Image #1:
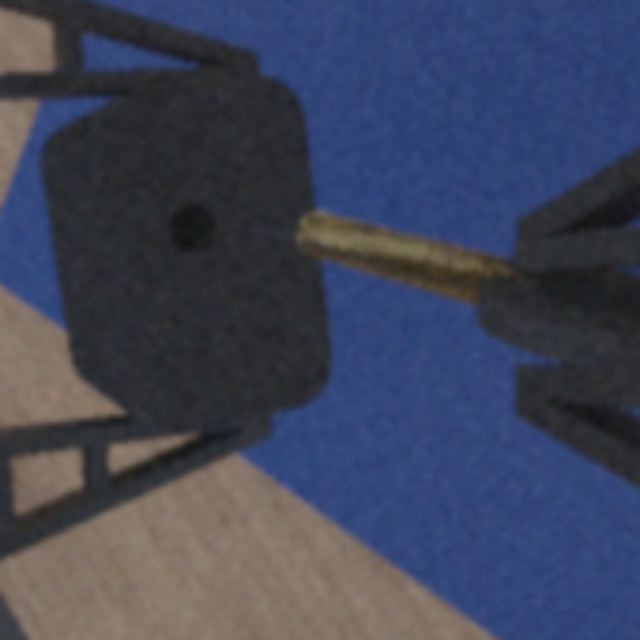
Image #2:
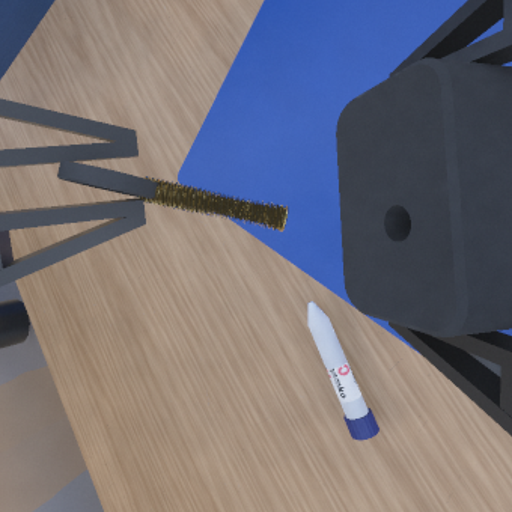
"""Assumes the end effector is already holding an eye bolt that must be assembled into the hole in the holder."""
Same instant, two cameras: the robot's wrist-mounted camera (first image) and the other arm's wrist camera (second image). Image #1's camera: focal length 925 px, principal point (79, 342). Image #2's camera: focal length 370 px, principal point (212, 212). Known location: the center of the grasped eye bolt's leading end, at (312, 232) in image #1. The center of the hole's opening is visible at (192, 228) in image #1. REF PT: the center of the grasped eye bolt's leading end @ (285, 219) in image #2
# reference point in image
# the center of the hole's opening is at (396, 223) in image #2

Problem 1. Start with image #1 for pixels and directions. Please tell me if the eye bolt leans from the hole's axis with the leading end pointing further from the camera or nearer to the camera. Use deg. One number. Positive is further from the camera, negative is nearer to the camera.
-20

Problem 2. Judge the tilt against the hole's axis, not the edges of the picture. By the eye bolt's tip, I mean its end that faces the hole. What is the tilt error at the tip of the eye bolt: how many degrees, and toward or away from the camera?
20° toward the camera
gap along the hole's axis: 14 mm

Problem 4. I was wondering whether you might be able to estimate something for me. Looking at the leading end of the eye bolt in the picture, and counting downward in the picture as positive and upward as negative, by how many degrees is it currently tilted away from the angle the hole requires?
-11°
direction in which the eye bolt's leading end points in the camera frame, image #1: [-0.52, -0.30, 0.80]

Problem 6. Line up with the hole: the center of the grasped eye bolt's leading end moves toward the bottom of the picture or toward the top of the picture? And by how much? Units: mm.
0 mm

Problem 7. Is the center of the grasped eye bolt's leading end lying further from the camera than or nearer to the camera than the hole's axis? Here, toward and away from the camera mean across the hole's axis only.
further

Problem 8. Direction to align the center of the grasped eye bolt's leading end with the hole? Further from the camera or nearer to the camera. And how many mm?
nearer, 6 mm
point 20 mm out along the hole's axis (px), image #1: (276, 229)
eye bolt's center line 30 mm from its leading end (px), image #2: (86, 176)
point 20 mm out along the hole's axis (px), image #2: (259, 227)
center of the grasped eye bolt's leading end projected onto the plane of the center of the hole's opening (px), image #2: (367, 217)
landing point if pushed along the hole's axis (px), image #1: (250, 231)

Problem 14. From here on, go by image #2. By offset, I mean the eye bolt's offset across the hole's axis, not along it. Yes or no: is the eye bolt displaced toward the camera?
No

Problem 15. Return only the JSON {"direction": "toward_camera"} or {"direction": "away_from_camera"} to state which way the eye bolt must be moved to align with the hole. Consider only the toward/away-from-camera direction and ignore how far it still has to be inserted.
{"direction": "toward_camera"}
